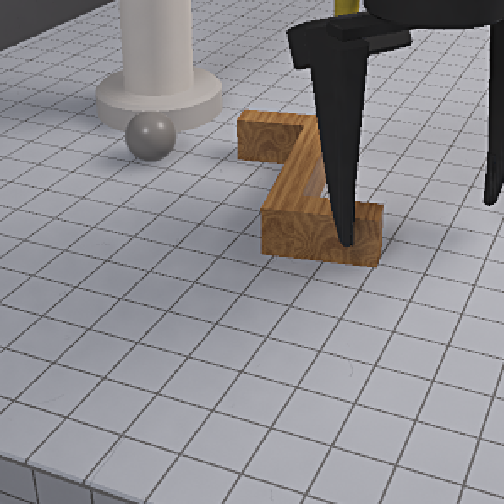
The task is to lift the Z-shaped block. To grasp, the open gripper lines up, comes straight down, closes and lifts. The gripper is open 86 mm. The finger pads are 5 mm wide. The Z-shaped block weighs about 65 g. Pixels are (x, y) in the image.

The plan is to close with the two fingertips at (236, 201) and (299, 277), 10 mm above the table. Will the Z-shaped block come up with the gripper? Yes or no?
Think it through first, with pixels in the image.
Way in: clear.
The fingers overlap it by 18 mm from their tips.
They only catch its edge, so the first finger pushes it aside.
Answer: No
